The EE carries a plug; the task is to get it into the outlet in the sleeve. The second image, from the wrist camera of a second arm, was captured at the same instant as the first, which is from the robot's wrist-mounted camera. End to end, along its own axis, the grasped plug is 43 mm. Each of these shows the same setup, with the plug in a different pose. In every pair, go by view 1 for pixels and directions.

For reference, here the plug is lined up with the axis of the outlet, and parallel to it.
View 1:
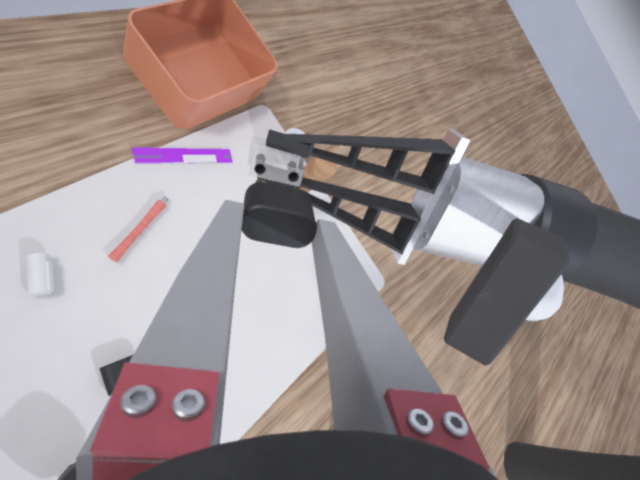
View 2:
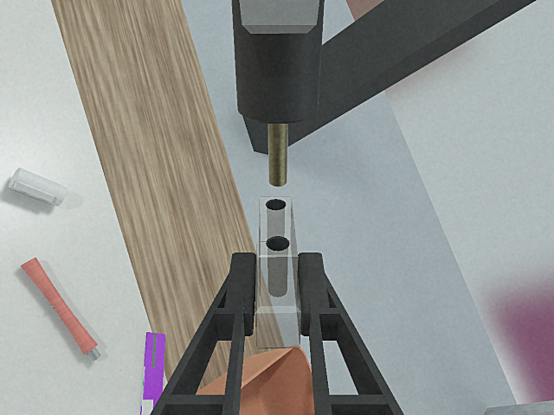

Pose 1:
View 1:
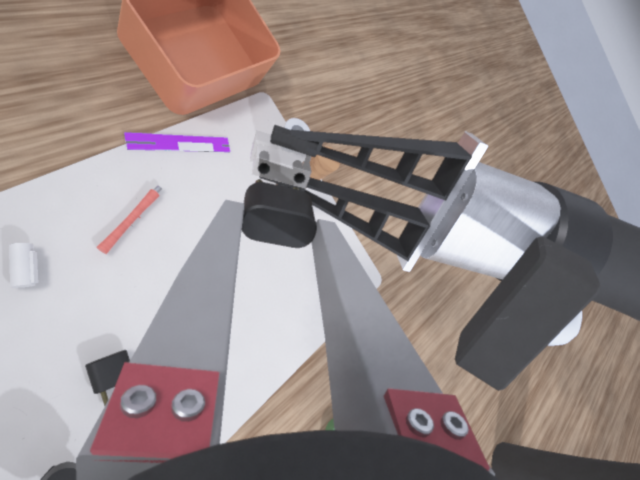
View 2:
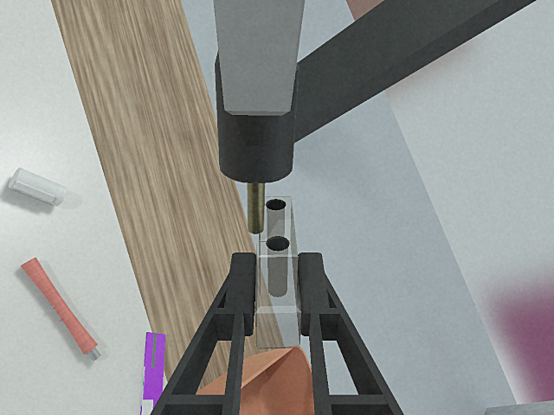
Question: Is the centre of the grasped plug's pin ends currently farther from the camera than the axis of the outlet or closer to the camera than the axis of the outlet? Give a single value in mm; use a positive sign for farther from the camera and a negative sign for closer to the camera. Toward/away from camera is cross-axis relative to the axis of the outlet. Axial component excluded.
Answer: 6
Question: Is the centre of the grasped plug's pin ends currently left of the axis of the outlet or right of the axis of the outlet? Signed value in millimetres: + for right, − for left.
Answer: -3
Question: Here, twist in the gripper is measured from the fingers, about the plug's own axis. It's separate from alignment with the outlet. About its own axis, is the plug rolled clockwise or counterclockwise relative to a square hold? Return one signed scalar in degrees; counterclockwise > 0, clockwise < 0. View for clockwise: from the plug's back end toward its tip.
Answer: 0
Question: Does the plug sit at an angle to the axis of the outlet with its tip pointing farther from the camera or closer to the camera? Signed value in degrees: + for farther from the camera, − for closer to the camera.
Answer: 2
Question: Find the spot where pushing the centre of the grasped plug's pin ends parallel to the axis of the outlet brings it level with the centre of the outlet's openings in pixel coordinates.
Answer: (277, 183)

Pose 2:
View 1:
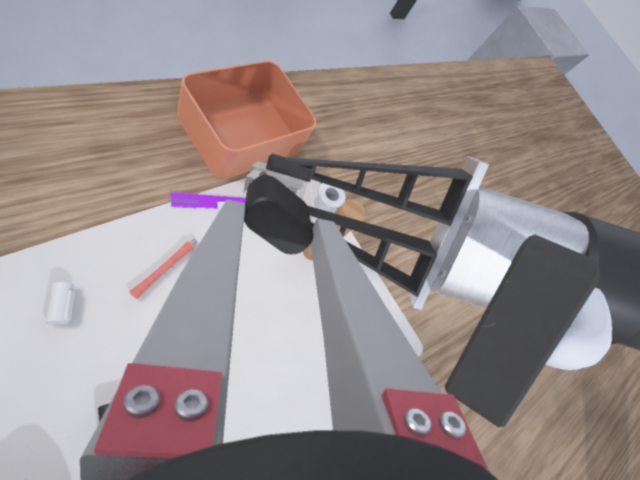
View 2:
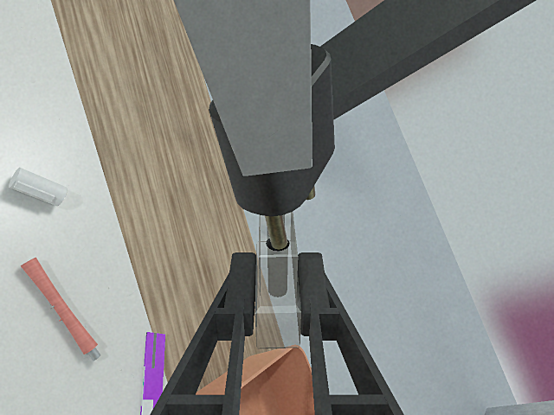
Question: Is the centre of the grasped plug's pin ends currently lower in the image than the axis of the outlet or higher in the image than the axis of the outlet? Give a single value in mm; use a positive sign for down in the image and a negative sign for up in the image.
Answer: -4
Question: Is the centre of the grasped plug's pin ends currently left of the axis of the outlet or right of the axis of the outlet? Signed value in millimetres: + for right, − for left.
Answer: 4
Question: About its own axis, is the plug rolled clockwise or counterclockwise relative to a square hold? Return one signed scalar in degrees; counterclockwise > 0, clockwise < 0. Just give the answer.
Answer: -28
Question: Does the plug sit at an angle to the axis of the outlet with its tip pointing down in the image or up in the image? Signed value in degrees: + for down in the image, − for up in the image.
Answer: -11
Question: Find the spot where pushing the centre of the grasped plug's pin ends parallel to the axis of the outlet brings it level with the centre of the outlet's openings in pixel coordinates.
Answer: (278, 185)

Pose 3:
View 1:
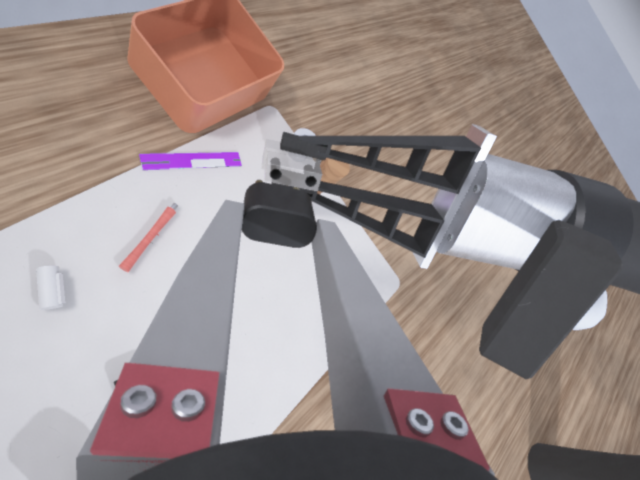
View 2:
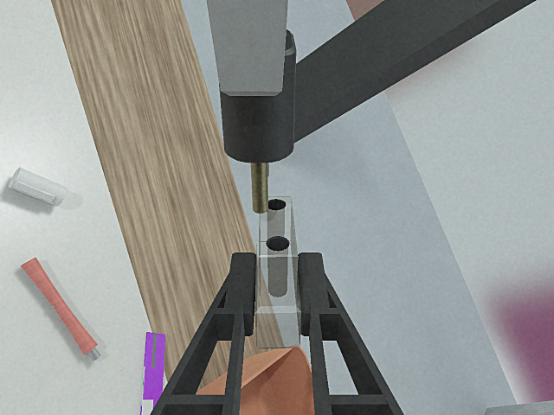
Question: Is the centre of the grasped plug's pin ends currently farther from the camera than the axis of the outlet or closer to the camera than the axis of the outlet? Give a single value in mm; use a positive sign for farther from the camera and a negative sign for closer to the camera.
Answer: 2
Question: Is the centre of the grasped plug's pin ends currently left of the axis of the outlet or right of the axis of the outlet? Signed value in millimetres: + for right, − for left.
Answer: -9
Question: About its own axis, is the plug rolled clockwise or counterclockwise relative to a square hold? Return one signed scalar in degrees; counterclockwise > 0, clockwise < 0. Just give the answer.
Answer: 1
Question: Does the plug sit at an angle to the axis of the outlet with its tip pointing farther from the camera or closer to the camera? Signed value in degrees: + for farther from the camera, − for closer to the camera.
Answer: 0
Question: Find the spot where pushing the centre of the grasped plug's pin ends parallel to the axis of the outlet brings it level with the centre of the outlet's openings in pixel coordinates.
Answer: (277, 182)
